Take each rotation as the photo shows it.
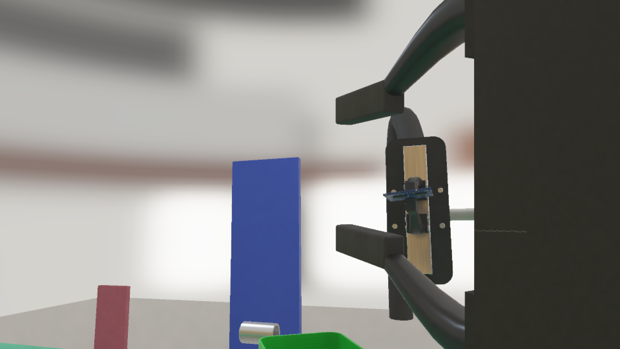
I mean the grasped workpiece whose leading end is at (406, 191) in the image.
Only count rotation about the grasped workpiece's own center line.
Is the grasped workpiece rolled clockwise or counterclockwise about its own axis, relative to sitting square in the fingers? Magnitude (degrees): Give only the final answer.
Counterclockwise, 5.6°
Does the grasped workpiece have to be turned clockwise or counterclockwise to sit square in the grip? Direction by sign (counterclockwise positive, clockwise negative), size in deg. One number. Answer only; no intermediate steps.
-5.6
